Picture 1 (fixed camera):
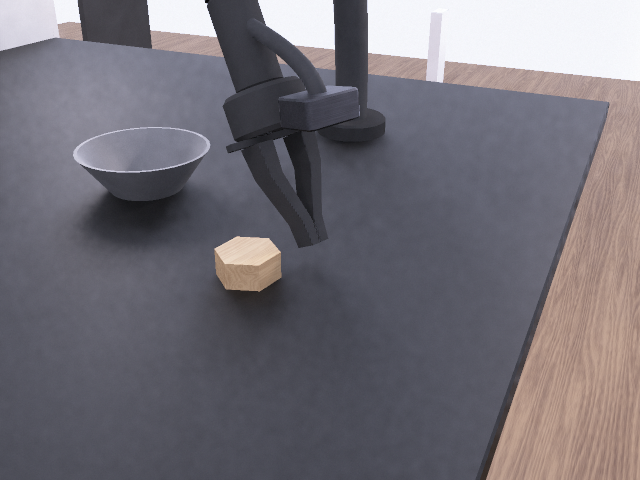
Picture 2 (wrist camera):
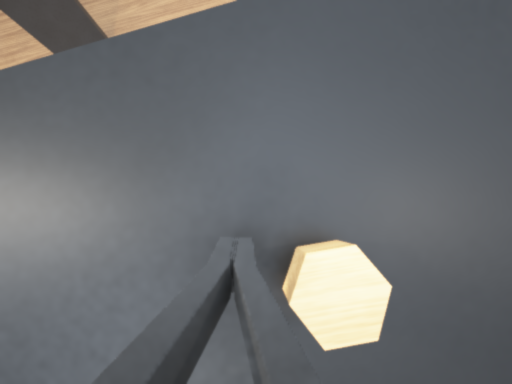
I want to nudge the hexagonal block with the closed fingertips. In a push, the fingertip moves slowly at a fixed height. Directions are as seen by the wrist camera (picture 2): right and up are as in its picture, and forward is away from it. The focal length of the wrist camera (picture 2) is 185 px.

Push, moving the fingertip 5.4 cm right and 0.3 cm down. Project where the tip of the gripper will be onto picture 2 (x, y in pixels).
(331, 258)

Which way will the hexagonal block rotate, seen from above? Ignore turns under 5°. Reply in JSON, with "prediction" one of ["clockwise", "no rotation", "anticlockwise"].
{"prediction": "clockwise"}

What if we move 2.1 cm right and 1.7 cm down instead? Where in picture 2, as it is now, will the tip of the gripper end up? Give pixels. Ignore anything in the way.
(272, 282)

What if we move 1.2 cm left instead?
(215, 253)
